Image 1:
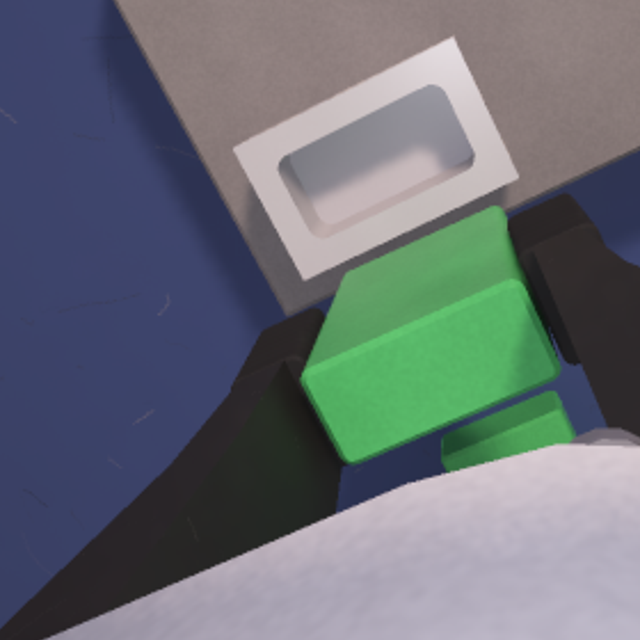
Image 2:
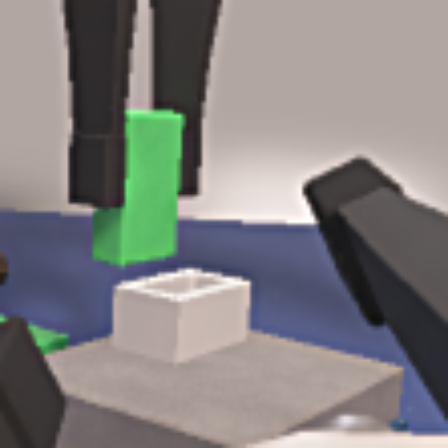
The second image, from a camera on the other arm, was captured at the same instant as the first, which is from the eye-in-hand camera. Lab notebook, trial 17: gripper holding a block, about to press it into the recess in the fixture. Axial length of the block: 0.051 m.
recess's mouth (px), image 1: [376, 163]
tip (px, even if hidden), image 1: [436, 275]
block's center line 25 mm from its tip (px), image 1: [433, 316]
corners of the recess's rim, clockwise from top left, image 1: [272, 161], [439, 78], [480, 164], [315, 243]
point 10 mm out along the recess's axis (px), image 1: [371, 171]
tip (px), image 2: [133, 257]
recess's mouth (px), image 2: [184, 283]
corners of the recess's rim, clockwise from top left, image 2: [136, 286], [192, 273], [230, 281], [176, 295]
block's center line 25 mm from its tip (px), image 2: [137, 187]
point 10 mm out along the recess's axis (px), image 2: [186, 254]
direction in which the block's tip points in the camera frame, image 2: [-0.06, 0.98, 0.19]
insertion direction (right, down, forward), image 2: [-0.06, 0.98, 0.19]
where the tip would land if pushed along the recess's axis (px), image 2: [133, 273]
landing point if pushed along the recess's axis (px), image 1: [436, 267]
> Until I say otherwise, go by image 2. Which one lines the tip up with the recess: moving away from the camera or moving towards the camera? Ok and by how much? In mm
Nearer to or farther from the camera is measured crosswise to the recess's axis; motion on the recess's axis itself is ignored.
11.8 mm towards
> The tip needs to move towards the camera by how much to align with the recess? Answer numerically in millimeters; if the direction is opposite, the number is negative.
11.8
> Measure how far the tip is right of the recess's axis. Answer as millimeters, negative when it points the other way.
-18.3
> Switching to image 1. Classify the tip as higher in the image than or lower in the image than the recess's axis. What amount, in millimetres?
18.9 mm lower
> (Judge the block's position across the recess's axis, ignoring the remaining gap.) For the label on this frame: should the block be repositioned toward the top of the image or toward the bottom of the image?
Top
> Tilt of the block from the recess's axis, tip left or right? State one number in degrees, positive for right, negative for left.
0
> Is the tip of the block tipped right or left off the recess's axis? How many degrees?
0°
